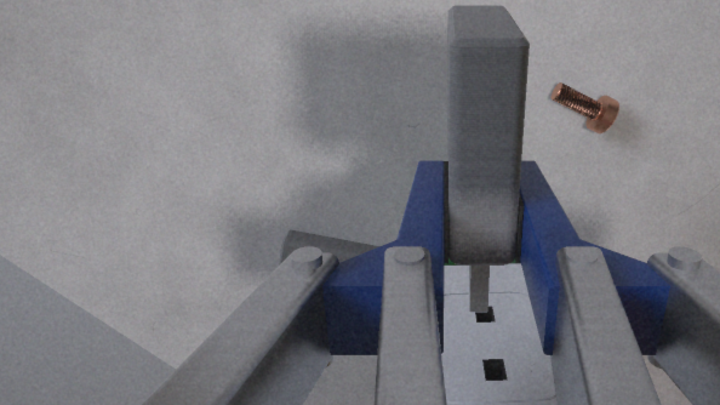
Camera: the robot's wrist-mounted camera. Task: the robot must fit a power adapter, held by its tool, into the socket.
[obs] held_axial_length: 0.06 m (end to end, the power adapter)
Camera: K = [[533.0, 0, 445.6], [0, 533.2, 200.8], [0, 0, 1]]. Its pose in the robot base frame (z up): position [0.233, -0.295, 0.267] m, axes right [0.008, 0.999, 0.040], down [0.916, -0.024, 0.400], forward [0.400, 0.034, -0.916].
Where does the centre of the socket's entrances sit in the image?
[489, 339]
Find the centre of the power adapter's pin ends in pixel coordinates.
[475, 275]
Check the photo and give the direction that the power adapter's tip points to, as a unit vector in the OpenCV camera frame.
[0.00, 0.88, 0.47]
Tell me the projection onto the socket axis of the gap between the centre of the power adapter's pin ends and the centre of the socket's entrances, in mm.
17.7 mm
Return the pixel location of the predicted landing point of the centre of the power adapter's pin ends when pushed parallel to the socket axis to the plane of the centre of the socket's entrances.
[474, 334]
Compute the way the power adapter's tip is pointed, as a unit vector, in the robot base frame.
[1.00, 0.00, -0.08]
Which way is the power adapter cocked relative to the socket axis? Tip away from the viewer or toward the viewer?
Away
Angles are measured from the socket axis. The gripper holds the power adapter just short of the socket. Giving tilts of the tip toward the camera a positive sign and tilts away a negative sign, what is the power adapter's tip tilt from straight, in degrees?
-4°
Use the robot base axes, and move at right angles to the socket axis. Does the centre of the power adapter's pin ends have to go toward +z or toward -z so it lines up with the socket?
+z
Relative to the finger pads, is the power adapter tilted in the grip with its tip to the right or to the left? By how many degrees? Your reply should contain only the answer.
0°
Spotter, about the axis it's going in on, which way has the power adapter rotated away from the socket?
Clockwise
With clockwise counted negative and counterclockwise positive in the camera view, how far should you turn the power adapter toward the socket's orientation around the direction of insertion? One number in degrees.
+2°
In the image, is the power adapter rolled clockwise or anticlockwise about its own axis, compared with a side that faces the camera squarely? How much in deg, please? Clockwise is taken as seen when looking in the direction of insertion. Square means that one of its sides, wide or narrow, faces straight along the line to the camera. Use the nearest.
Anticlockwise, 4°
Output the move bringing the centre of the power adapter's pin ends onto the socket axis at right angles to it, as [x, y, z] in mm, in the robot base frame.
[0.0, 3.5, 2.3]
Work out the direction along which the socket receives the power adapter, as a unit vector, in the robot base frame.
[1.00, 0.00, 0.00]
